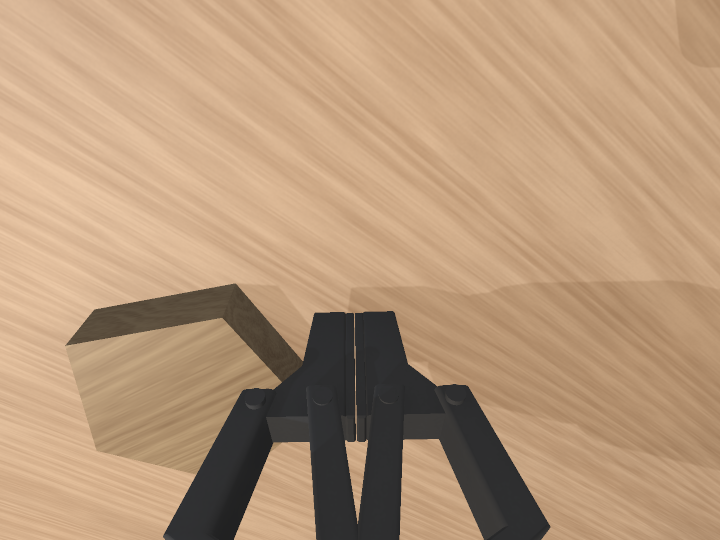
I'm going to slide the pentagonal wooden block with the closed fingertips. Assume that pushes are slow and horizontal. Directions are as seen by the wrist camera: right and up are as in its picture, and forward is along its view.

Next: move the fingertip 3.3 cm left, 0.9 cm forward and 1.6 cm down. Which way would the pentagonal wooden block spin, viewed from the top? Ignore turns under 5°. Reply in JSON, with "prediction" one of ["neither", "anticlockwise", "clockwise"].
{"prediction": "neither"}
